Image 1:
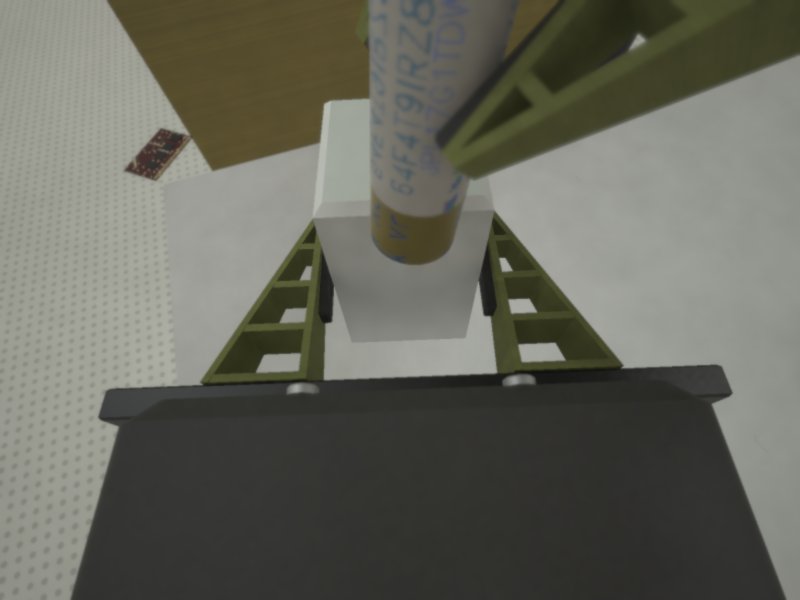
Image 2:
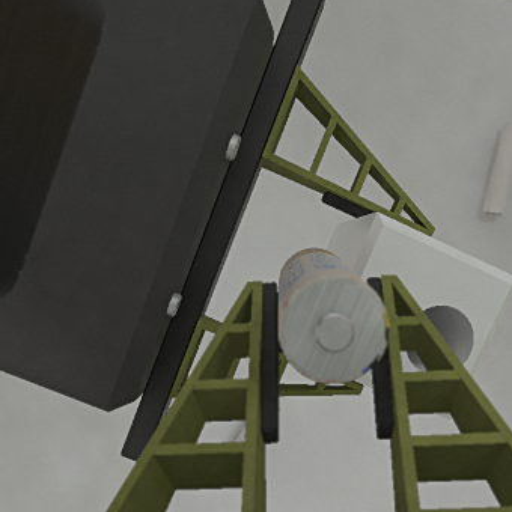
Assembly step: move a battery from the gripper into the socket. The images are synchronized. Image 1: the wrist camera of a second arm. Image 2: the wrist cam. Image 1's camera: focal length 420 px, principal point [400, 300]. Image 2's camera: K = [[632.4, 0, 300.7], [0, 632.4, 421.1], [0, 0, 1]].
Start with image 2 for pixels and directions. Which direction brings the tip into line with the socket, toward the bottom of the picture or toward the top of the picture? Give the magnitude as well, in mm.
down, 12 mm

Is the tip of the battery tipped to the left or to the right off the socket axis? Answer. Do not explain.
right

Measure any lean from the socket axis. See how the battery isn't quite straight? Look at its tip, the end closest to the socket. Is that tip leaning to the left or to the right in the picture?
Right

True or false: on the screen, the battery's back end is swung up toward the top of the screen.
False
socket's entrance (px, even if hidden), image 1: [408, 123]
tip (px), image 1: [412, 231]
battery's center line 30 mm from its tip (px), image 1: [435, 57]
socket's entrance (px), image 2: [439, 341]
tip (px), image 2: [313, 284]
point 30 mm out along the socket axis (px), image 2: [494, 364]
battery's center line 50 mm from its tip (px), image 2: [334, 331]
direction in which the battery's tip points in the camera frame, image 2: [-0.03, -0.33, 0.94]
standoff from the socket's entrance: 1 mm
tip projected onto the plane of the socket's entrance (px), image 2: [313, 283]
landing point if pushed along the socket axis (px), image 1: [412, 234]
